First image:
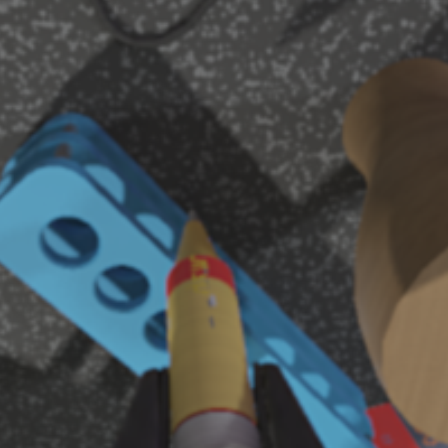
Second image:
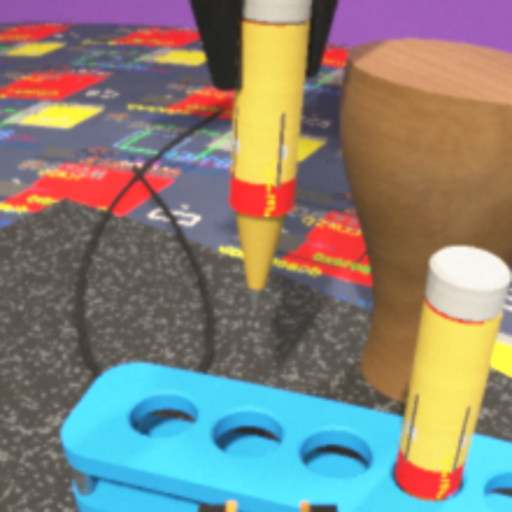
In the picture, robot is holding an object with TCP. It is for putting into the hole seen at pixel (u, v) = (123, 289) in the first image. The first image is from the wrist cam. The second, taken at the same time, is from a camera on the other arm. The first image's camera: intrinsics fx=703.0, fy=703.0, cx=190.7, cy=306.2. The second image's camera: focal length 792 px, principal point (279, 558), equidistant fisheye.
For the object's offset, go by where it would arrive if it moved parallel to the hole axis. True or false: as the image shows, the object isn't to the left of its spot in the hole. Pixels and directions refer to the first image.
True

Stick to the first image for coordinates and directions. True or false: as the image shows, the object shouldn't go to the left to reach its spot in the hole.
False

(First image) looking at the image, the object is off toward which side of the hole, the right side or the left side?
the right side

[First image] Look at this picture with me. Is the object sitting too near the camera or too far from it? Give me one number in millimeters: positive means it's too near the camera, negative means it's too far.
+34.7 mm

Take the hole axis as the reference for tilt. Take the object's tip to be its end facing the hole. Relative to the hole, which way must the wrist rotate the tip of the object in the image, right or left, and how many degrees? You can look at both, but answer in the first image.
Right, 2 degrees
